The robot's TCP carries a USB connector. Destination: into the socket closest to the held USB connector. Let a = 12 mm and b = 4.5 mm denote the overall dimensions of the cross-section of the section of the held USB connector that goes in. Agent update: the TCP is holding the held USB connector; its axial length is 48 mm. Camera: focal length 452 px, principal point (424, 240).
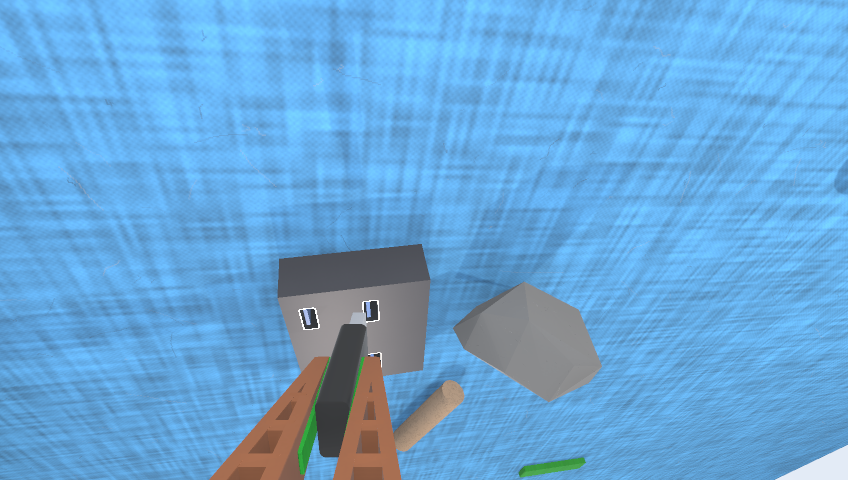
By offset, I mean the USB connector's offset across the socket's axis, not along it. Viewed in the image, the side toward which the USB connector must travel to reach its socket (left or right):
Right

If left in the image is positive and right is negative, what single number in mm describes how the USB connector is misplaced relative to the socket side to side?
+5 mm

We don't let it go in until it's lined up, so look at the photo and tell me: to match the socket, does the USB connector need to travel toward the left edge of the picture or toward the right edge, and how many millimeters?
Toward the right edge, 5 mm

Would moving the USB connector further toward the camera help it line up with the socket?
No

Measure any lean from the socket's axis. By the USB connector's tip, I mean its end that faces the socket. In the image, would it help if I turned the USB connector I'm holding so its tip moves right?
No

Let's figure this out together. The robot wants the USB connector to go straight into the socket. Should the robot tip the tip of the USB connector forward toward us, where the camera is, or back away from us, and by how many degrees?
Forward toward us, 27 degrees.
